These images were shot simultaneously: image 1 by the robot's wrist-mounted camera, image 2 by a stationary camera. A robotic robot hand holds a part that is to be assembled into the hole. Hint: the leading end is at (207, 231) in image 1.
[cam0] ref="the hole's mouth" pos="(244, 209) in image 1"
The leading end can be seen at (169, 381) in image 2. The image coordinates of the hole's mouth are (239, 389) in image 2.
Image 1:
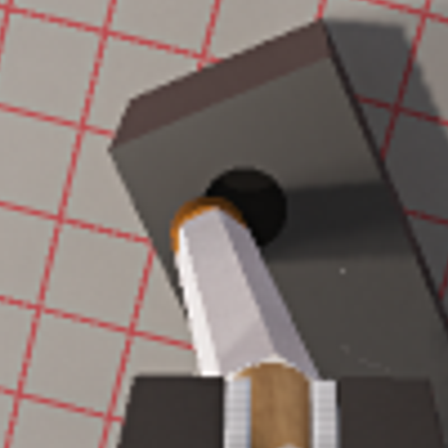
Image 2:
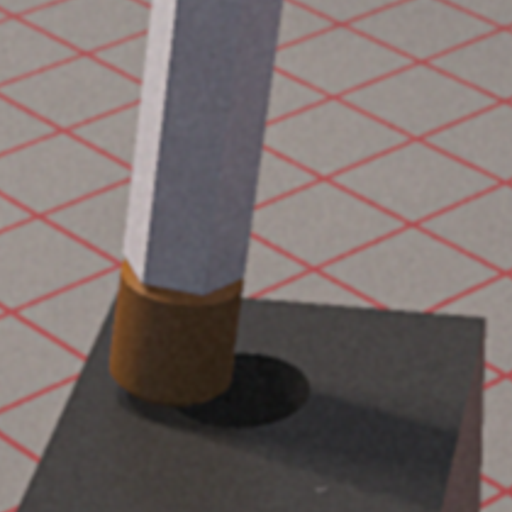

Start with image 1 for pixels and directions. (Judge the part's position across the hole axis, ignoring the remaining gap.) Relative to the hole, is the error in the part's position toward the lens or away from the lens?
Away from the lens
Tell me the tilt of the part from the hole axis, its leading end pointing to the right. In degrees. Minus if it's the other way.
-4.9
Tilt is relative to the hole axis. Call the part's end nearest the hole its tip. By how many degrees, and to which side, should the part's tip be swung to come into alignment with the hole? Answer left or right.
4.9 degrees, right
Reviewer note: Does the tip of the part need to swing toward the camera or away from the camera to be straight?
The tip needs to swing 6.5° toward the camera.
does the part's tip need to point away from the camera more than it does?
no
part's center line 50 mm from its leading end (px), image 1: (232, 304)
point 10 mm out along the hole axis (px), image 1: (243, 227)
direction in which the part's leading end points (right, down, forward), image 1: [-0.07, -0.29, 0.96]
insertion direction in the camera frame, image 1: [0.03, -0.39, 0.92]
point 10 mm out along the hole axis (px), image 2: (237, 291)
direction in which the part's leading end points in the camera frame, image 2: [-0.16, 0.88, 0.45]
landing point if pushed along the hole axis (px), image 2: (169, 388)
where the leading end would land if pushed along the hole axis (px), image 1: (207, 230)
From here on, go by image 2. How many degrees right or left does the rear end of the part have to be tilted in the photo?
8.0° left.
